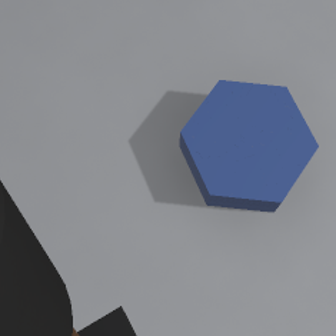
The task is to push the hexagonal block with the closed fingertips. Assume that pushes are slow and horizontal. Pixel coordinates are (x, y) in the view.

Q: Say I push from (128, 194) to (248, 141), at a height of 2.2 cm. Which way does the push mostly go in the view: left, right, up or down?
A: right

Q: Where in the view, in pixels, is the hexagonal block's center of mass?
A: (246, 146)

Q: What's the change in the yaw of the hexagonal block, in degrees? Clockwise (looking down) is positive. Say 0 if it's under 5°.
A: 0
